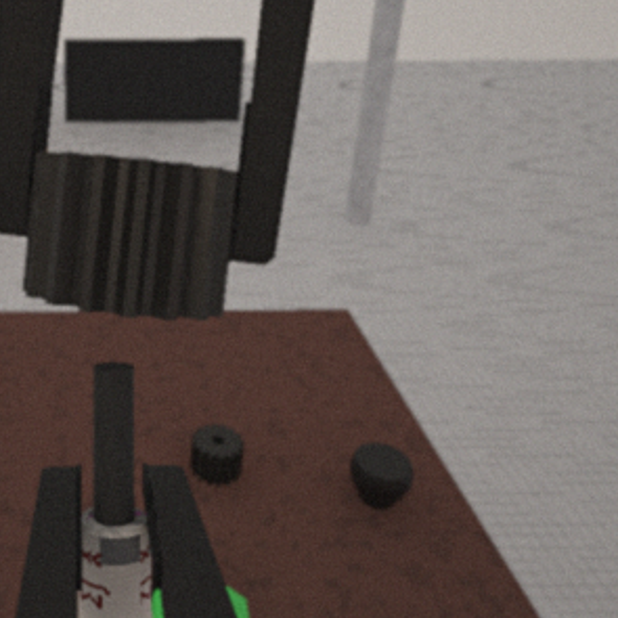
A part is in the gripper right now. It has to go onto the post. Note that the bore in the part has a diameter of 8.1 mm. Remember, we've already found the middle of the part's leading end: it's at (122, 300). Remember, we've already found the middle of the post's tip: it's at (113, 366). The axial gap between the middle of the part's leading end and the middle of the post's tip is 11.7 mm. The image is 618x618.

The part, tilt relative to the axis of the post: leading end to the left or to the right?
Left

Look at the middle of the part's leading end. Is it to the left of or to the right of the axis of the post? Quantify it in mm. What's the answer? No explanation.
2 mm right

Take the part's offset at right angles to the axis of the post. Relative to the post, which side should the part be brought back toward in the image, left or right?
Left
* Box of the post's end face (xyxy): [92, 361, 133, 371]
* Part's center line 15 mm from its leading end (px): (132, 212)
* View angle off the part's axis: 82 degrees
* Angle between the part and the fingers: 0 degrees
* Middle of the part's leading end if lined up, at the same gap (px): (112, 298)
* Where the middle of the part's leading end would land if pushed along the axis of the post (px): (123, 369)
